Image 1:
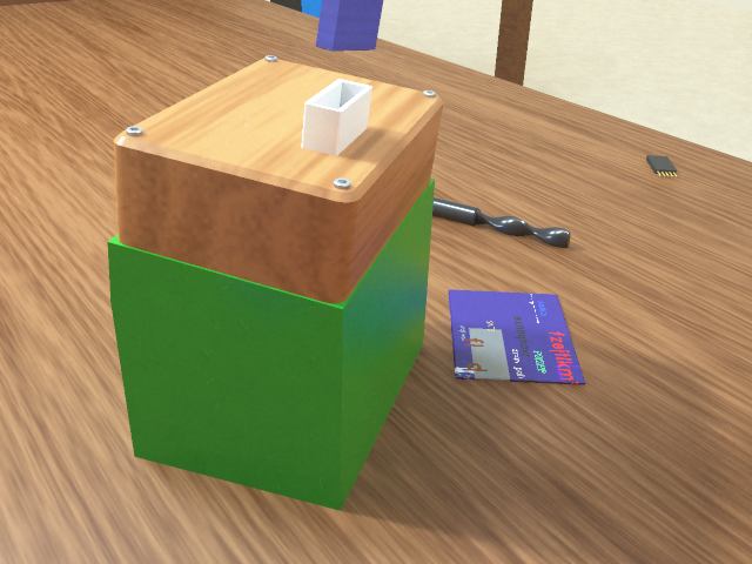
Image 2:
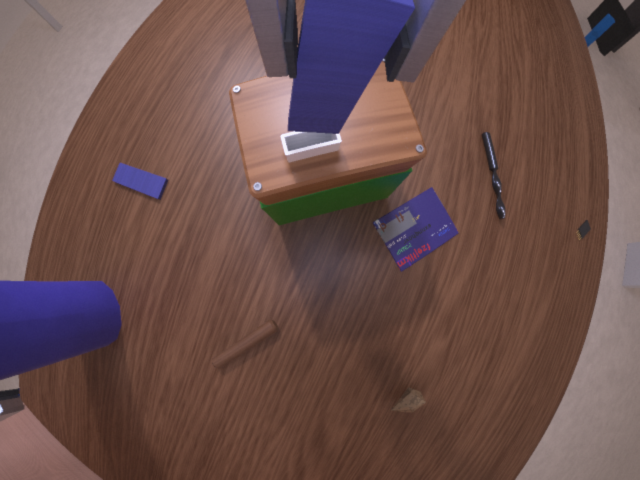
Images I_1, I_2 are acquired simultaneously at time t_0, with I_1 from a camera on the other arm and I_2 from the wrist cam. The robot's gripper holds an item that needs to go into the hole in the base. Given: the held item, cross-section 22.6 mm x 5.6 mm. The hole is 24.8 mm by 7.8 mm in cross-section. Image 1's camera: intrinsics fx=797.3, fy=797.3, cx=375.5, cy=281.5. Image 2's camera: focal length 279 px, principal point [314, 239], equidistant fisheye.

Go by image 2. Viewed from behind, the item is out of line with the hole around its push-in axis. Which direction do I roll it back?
Counterclockwise
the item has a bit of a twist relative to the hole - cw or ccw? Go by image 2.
cw
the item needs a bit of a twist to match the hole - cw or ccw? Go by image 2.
ccw
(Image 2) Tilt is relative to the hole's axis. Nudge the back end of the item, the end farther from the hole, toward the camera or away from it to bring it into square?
Toward the camera
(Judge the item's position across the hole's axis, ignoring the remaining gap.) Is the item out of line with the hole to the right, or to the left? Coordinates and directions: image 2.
right
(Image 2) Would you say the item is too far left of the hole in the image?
No
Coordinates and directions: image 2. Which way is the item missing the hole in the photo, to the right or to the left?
It's missing it to the right.
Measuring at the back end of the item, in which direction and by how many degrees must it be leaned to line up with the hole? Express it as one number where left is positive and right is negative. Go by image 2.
+8°
